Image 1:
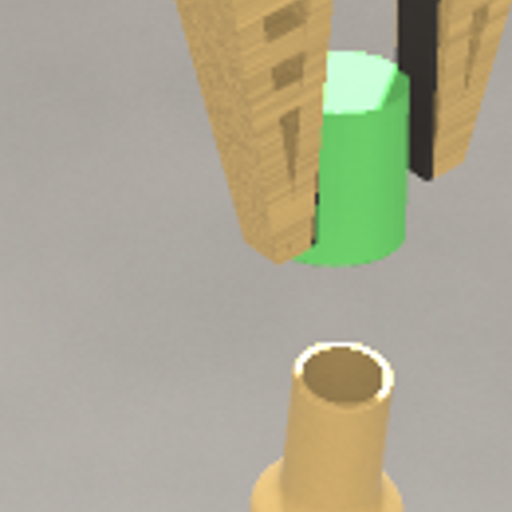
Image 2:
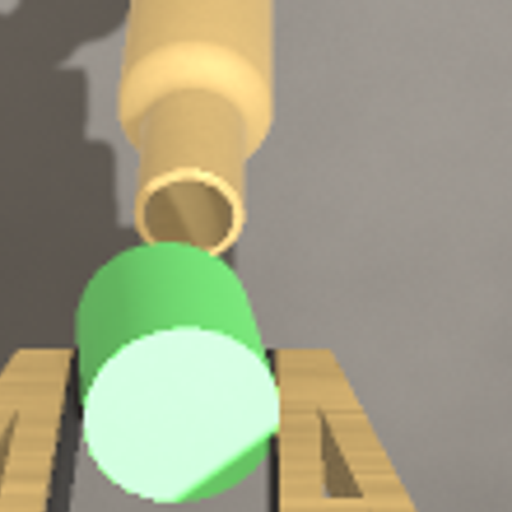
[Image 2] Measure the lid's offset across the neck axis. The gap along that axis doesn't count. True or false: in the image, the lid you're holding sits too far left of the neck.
True
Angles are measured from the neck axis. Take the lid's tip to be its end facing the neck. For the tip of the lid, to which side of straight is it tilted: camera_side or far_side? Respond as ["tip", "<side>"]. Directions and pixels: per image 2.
["tip", "far_side"]
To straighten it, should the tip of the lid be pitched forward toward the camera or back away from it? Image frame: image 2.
The tip should be pitched forward toward the camera.
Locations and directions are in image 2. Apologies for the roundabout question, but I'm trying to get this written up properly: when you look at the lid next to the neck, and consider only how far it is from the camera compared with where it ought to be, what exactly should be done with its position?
Move it farther from the camera
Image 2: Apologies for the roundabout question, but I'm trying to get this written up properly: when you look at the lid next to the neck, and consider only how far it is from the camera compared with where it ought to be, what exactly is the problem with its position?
It's too close to the camera
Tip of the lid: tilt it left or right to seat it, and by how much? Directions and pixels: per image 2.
Right by 6.6°
